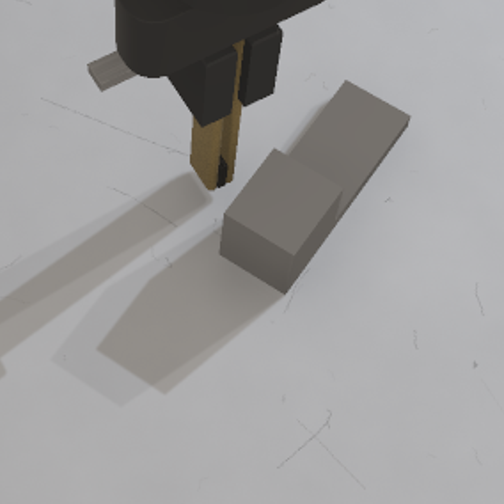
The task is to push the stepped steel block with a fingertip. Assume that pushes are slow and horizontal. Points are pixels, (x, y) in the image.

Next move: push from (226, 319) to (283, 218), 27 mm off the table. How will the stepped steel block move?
It slides along with almost no turn.
